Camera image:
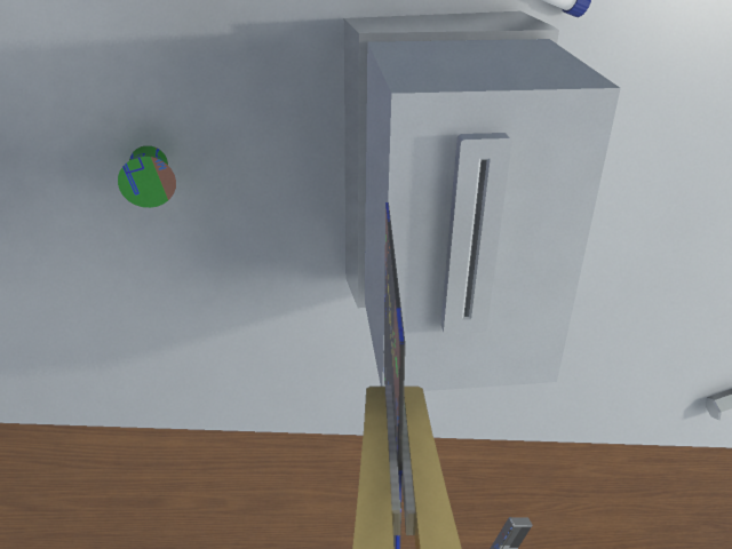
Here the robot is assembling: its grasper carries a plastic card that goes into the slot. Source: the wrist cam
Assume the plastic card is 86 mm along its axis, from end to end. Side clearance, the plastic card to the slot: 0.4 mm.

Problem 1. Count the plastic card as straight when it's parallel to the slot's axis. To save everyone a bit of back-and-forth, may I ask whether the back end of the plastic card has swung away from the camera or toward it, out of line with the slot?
Toward
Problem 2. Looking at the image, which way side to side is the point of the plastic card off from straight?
Right
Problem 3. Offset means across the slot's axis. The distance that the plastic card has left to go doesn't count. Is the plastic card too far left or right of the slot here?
left
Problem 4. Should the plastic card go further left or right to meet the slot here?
right
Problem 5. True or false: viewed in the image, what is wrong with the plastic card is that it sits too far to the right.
False
